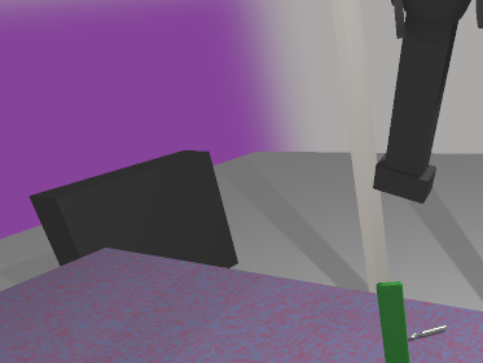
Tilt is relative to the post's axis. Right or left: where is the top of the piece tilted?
right
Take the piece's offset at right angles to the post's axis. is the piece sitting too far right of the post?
yes
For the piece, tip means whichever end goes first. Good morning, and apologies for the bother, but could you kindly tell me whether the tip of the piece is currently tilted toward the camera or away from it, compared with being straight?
Away
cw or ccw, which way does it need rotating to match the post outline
ccw
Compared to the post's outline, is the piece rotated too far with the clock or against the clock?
with
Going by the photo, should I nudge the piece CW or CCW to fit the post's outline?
Nudge it 18° CCW.
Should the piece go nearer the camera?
Yes
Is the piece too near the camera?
No
